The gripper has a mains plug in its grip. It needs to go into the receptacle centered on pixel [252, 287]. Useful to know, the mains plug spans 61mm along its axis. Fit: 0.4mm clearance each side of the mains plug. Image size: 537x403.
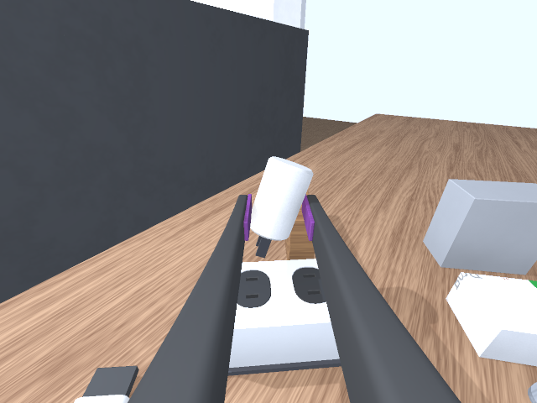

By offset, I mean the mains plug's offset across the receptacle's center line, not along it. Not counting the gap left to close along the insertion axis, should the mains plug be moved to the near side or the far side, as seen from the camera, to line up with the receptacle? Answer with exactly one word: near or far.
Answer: near
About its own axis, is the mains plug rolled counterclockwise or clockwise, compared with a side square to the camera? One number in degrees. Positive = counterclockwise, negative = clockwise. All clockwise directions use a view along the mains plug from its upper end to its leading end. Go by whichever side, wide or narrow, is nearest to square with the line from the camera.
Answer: 9.9
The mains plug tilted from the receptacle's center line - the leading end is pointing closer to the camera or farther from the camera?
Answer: closer
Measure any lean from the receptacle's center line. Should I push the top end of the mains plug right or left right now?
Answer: Left
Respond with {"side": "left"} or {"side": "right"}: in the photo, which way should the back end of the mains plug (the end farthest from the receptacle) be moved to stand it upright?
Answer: {"side": "left"}
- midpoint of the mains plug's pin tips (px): [260, 251]
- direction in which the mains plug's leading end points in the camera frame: [-0.32, 0.91, 0.28]
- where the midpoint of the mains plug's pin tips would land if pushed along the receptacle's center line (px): [260, 263]
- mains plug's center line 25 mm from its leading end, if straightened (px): [259, 220]
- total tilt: 22.2°
